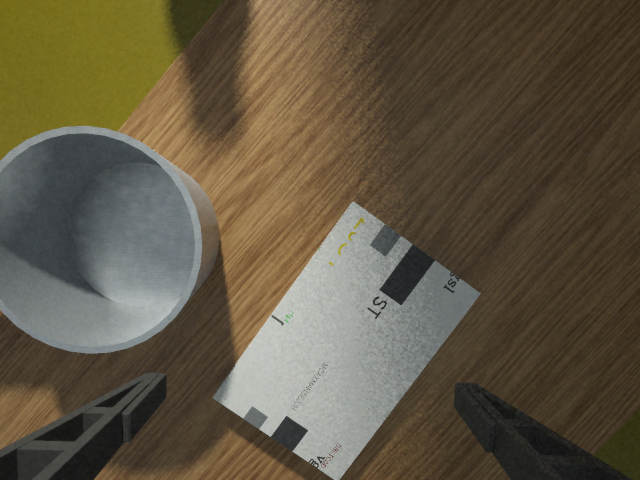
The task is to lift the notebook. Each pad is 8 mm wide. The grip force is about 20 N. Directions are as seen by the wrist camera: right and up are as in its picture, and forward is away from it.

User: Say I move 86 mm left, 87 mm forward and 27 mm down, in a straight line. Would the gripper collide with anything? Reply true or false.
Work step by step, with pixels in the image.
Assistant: Path of the gripper's tip: [311, 389] to [166, 371]
Height above the table: 115 mm to 29 mm
Nothing is in the way.
Answer: false
